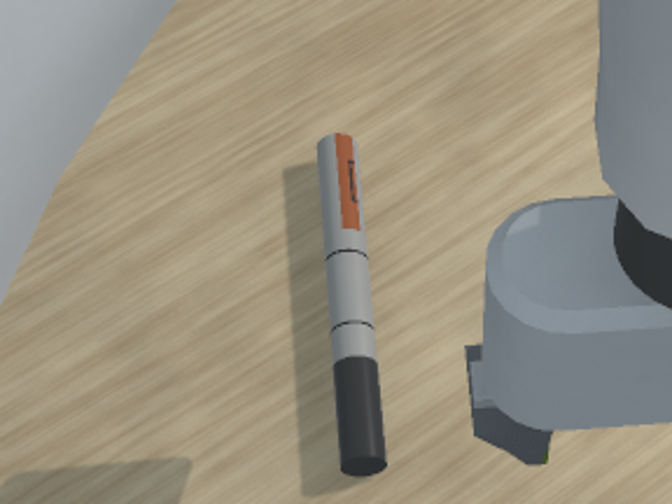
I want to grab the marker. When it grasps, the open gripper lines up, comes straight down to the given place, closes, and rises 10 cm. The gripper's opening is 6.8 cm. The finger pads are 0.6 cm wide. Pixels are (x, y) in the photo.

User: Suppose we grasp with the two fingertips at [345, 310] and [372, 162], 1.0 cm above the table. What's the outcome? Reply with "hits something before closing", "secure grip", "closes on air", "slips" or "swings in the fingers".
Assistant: hits something before closing
